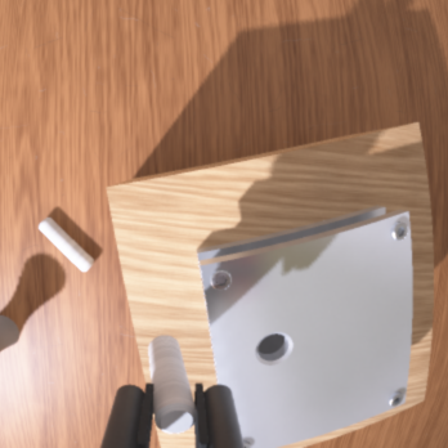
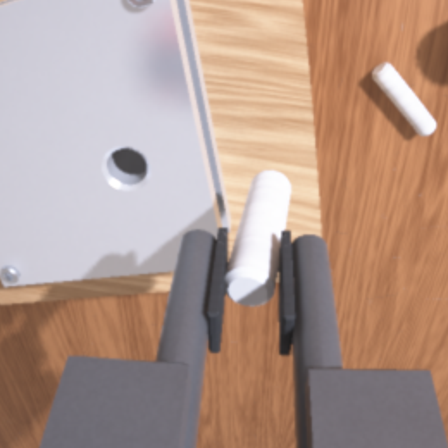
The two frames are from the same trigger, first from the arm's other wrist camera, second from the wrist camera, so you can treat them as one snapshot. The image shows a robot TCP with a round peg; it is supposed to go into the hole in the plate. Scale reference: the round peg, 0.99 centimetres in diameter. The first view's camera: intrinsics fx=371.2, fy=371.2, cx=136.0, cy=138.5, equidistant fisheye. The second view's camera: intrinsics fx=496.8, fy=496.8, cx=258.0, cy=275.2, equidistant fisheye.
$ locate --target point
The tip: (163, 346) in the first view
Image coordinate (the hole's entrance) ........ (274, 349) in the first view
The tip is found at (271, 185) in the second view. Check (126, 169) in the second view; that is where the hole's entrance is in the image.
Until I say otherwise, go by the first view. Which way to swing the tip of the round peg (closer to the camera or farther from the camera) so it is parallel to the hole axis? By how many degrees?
Farther, 2°
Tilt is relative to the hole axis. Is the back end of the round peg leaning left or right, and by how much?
Right, 6°
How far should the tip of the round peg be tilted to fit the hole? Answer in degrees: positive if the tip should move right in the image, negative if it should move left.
+6°
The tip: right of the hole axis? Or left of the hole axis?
Left
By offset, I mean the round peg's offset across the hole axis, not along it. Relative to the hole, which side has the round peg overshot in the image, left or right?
Left
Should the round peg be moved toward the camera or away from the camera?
away from the camera
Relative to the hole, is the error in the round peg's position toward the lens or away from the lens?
Toward the lens
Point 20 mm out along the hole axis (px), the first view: (290, 379)
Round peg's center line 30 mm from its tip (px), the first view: (172, 399)
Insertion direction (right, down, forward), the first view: [0.10, 0.07, 0.99]
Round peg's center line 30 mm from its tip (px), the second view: (254, 260)
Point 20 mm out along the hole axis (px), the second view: (105, 214)
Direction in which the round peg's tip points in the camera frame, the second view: [0.13, -0.65, 0.75]
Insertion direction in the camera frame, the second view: [0.02, -0.66, 0.75]
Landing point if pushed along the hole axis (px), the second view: (271, 184)
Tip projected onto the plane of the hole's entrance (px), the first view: (163, 345)
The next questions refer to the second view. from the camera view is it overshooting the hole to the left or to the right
to the right
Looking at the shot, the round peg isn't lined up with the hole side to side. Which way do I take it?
Left
